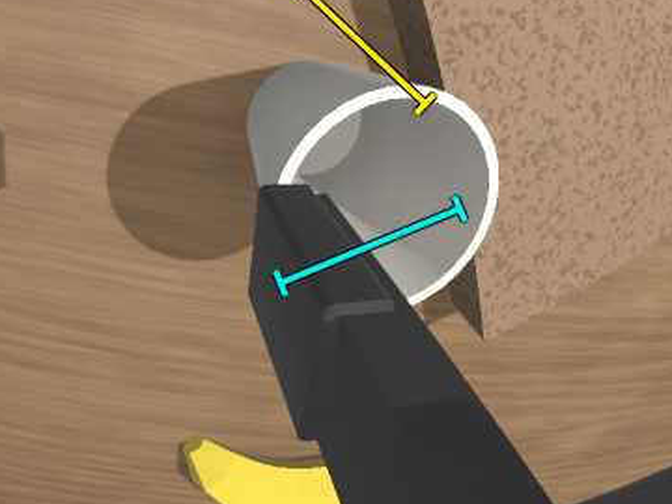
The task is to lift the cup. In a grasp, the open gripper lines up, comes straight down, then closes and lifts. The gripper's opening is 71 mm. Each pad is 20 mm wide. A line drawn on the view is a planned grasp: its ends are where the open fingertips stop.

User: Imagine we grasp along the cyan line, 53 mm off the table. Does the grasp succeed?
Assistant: No.
